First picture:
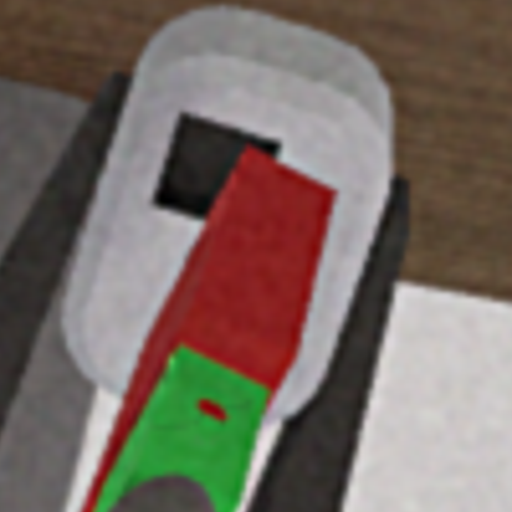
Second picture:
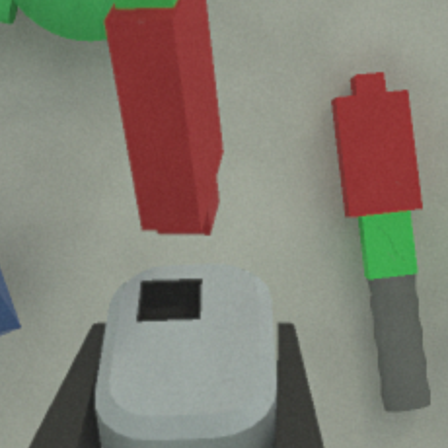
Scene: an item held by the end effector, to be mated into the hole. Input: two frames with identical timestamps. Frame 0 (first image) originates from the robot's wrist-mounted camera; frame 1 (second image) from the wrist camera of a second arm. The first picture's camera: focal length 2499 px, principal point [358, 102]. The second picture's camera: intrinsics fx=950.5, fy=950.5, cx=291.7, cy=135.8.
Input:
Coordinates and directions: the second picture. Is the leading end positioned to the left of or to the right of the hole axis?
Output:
Right
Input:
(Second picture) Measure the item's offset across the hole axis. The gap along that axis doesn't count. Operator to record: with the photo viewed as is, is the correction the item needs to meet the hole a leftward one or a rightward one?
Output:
Leftward
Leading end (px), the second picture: [189, 218]
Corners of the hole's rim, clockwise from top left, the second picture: [142, 281], [200, 279], [198, 318], [138, 320]
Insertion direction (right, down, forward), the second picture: [0.00, 0.86, 0.52]
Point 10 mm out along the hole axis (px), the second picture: [165, 245]
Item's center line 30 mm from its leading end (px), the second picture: [161, 26]
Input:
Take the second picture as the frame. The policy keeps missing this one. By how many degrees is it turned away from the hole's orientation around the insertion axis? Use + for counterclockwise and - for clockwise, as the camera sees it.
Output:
-9°
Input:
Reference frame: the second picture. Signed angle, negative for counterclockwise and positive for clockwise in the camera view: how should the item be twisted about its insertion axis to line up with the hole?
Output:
-9°
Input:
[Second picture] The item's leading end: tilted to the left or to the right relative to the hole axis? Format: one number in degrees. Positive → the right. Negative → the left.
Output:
3
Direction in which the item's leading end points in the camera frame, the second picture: [0.06, 0.84, 0.54]
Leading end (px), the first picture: [248, 238]
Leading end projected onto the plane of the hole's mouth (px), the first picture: [258, 177]
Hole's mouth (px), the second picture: [170, 299]
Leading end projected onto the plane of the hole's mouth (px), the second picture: [194, 294]
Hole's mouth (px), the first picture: [216, 174]
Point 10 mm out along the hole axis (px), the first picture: [207, 217]
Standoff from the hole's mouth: 13.9 mm
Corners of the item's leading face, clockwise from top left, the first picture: [227, 179], [310, 221], [269, 296], [187, 255]
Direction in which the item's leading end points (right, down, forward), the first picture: [0.08, -0.33, 0.94]
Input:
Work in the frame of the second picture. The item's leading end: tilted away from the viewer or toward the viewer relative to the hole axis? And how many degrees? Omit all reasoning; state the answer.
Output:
Away, 1°
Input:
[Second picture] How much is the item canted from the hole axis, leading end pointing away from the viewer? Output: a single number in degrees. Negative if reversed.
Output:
1
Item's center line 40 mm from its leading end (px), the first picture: [175, 471]
